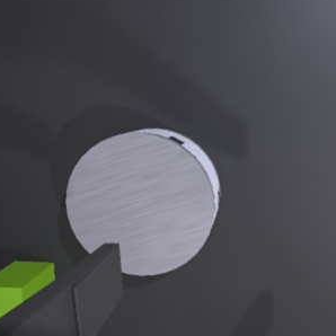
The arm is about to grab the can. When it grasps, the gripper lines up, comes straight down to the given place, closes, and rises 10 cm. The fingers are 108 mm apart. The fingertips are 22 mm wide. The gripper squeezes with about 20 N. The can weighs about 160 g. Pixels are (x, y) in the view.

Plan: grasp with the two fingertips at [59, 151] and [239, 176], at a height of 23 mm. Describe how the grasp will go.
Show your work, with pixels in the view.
Way in: clear.
The fingers overlap it by 12 mm from their tips.
Width at the pads: 80 mm
Once gripped, the pads press on it about 20° from head-on.
Weight: about 160 g
Center of mass: [149, 198], 23 mm horizontally from the middle of where it's gripped
The pads can hold that.
Answer: It's held firmly, and lifts cleanly.
